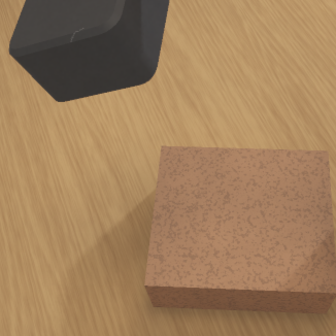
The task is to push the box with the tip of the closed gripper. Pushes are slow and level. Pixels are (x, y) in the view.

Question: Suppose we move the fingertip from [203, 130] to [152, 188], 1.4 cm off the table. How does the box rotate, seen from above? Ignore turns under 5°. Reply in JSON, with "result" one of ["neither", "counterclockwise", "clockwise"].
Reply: {"result": "counterclockwise"}
